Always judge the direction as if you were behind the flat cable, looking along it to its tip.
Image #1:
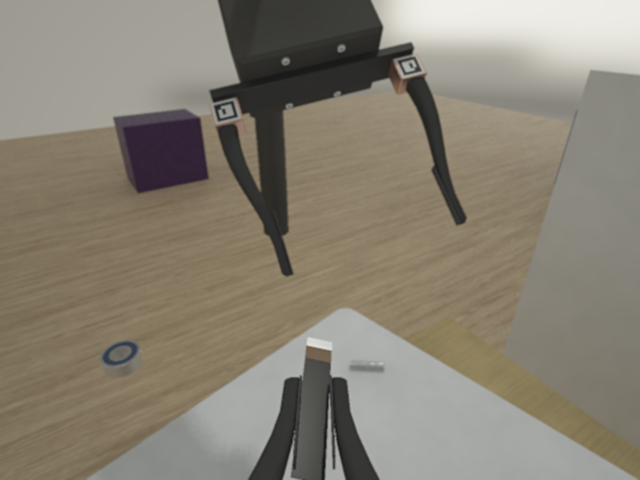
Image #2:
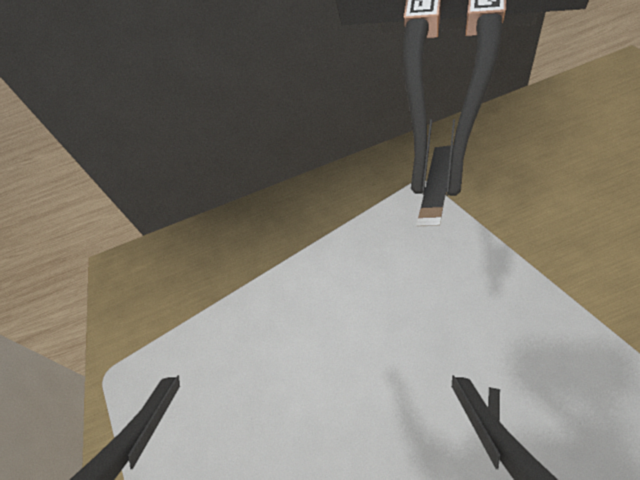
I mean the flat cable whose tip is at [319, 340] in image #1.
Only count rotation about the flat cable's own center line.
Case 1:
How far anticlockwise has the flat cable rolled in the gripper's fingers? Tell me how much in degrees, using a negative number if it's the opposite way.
-13
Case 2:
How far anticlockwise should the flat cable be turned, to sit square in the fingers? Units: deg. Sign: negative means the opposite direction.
13
